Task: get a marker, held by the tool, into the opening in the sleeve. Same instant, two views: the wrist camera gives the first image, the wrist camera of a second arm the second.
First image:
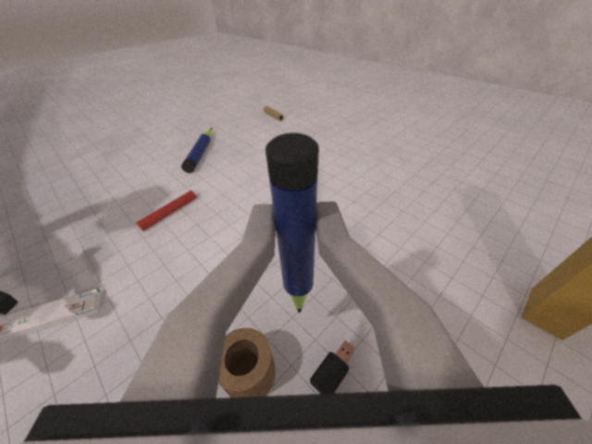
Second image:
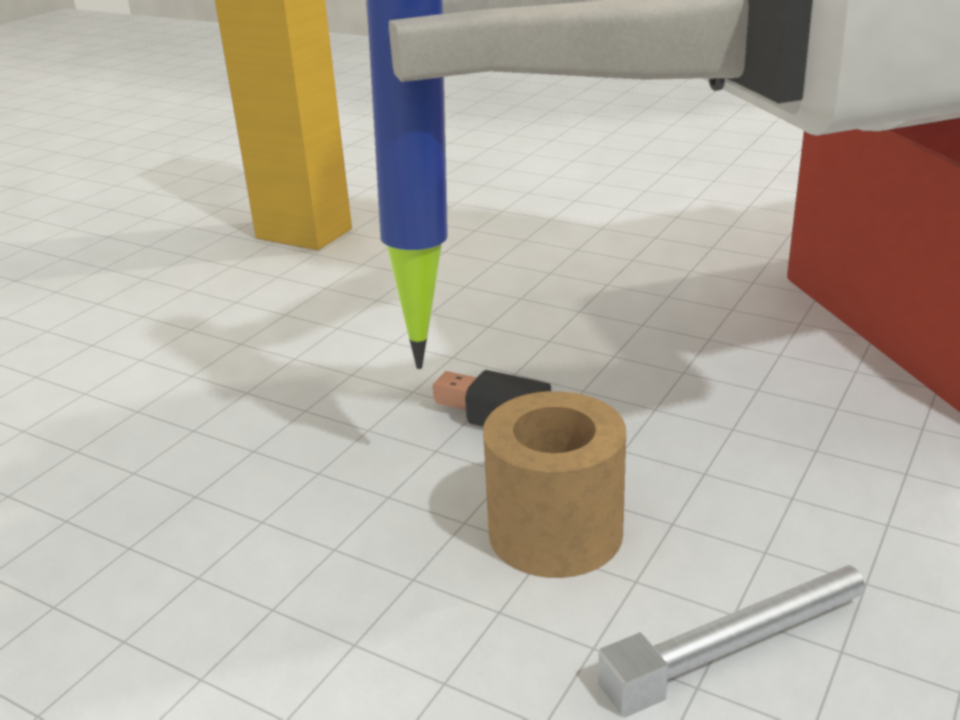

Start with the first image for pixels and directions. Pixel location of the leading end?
(299, 311)
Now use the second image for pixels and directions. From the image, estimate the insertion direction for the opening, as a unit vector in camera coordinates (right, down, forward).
[0.05, 0.86, 0.50]
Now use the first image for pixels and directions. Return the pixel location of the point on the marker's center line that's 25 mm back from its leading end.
(298, 291)
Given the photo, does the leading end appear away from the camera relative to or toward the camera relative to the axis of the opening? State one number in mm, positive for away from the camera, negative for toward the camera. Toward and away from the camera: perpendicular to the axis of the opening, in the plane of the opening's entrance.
14
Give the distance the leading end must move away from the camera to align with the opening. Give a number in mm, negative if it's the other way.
-14
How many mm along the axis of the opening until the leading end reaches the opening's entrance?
3 mm
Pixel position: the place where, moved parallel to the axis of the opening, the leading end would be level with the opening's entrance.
(299, 314)
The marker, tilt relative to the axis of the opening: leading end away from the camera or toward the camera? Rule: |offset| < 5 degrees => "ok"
ok
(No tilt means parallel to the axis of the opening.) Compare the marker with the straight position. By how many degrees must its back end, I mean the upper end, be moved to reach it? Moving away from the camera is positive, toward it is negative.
+2°
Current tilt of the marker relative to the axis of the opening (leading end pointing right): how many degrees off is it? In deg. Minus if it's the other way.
1
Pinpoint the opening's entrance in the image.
(241, 357)
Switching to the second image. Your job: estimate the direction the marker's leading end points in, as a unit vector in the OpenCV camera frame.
[0.00, 0.87, 0.50]
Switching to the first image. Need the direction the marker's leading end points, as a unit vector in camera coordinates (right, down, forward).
[0.03, 0.68, 0.73]
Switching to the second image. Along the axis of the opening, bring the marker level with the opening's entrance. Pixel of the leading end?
(420, 378)
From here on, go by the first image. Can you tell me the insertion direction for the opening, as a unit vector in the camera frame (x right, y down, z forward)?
[0.03, 0.71, 0.70]
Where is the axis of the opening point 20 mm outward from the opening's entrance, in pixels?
(234, 343)
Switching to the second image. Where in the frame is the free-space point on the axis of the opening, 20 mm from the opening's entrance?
(553, 352)
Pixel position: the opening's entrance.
(554, 429)
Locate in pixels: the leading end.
(419, 367)
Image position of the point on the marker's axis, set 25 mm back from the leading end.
(415, 275)
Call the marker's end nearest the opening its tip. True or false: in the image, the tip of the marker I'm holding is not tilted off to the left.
False
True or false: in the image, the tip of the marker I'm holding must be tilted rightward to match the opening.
True
